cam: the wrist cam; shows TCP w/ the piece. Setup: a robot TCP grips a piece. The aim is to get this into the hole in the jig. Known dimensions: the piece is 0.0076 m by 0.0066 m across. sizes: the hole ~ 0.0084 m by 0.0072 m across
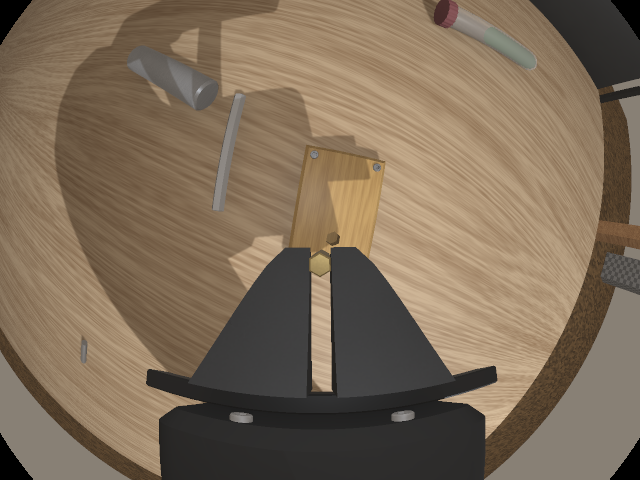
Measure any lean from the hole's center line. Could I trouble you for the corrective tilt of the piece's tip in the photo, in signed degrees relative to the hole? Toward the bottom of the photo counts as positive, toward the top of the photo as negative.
-9°
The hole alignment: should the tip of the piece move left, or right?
right
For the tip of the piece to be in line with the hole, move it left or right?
right
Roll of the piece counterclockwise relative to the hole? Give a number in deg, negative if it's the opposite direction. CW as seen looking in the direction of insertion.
10
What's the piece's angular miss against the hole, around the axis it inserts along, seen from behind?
10 degrees counterclockwise
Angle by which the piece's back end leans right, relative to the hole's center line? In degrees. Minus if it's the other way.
-6
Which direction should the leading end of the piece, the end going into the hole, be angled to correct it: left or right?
left
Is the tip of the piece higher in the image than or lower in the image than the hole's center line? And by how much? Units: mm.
4.9 mm lower
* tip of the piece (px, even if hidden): (321, 257)
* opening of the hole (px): (333, 238)
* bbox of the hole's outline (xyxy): [326, 231, 340, 245]
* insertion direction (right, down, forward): [-0.08, -0.14, 0.99]
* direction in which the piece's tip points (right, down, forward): [0.02, 0.01, 1.00]
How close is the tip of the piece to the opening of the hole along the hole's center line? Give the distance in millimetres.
Unclear from nearly end-on: roughly 22 to 36 mm. A side view would settle it.
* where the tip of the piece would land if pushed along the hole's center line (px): (318, 247)
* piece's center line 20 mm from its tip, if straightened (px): (326, 269)
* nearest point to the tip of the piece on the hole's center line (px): (340, 246)
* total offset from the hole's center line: 9.7 mm
